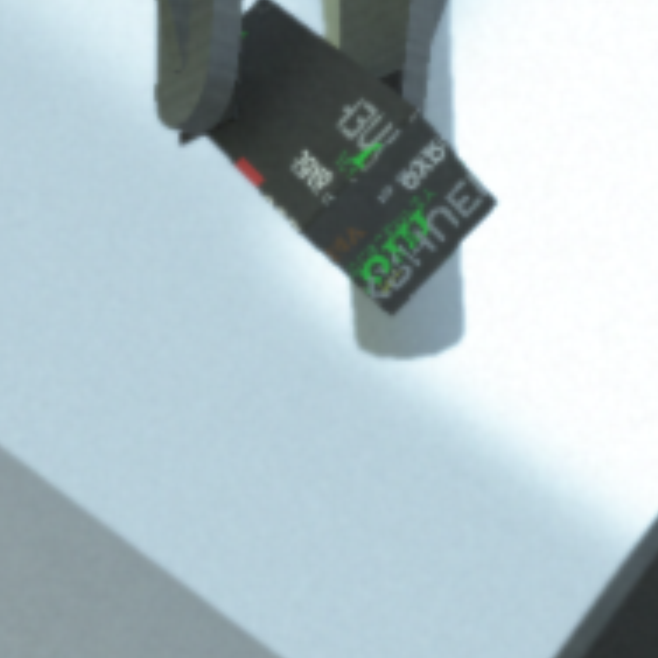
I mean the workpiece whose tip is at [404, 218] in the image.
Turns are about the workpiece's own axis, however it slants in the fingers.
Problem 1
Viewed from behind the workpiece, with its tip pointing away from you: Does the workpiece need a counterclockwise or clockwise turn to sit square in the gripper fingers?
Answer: Clockwise

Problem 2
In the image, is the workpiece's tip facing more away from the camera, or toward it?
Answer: Toward

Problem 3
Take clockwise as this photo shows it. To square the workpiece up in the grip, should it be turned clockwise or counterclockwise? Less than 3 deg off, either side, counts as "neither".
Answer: Counterclockwise

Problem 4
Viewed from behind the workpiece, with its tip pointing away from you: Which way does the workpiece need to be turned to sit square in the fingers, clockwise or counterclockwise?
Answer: Clockwise
